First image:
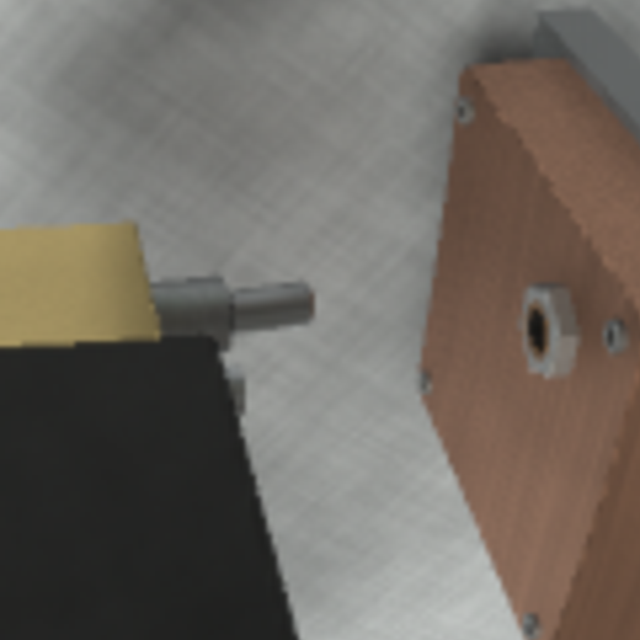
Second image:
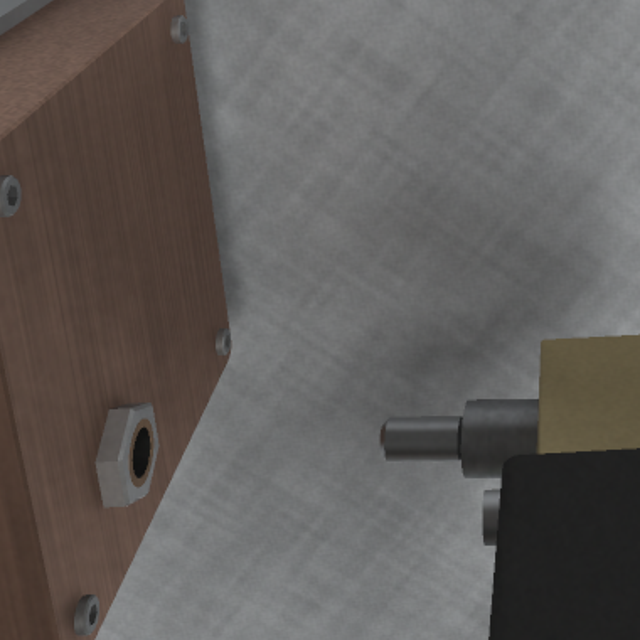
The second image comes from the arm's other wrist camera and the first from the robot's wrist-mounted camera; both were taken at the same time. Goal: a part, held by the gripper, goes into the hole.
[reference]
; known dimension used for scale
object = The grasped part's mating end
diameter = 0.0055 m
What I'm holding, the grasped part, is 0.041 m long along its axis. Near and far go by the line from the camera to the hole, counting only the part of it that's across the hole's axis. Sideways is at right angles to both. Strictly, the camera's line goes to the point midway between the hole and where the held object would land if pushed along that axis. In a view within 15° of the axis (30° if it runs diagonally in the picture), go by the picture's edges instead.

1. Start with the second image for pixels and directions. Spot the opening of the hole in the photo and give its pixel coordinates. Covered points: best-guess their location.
[141, 452]

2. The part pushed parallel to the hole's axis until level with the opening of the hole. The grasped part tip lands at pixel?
[162, 451]

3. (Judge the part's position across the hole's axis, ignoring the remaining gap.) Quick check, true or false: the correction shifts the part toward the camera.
True

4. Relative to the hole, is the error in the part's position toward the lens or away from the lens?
Away from the lens

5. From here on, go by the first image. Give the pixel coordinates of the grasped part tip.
[311, 302]

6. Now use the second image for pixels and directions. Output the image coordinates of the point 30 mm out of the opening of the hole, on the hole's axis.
[386, 439]

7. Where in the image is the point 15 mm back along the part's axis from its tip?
[497, 438]

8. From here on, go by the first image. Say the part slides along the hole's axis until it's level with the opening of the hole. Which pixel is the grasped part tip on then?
[527, 277]

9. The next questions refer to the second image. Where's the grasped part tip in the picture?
[382, 439]

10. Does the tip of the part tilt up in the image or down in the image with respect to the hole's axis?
Up

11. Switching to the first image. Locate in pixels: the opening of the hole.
[537, 330]

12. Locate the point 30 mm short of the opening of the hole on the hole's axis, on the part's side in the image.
[304, 360]

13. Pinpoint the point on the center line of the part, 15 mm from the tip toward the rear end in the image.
[190, 317]

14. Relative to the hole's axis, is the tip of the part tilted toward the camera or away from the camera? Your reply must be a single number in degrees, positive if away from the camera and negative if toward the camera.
+3

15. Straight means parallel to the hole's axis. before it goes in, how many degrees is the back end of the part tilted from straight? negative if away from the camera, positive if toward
+3°
